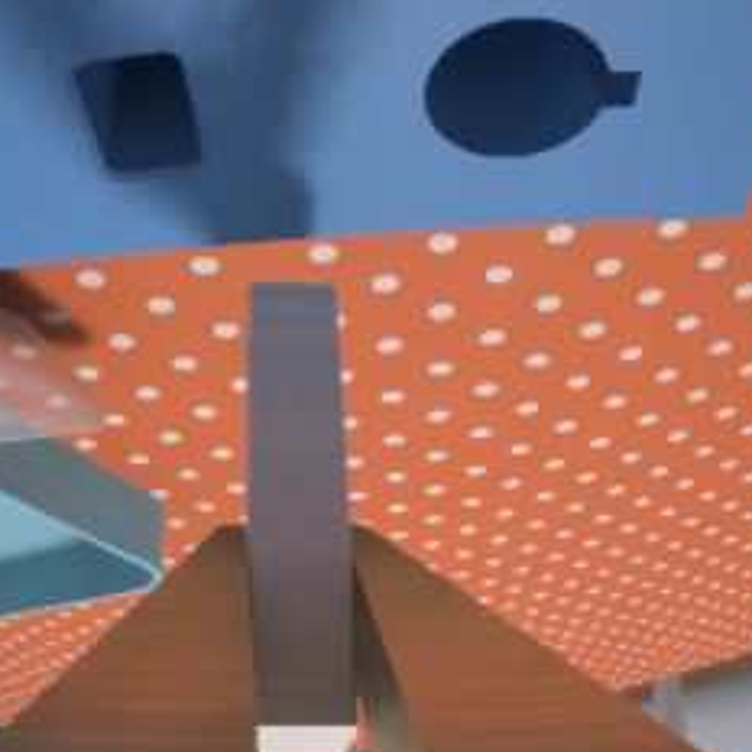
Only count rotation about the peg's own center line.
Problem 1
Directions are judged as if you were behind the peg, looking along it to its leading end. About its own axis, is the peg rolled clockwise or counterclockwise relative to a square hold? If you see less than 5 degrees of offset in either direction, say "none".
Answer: none
